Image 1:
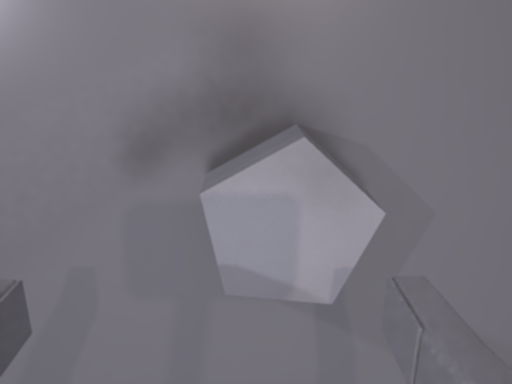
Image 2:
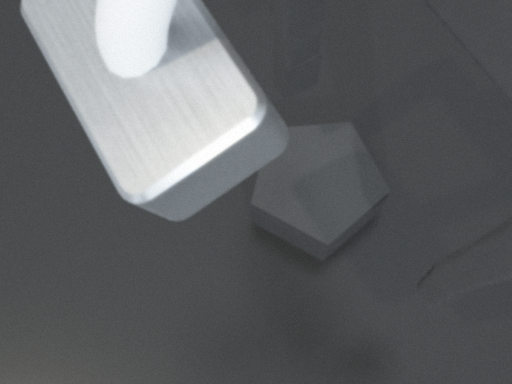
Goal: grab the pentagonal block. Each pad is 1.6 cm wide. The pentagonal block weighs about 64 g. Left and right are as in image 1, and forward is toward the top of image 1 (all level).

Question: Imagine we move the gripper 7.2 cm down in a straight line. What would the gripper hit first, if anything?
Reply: The pentagonal block
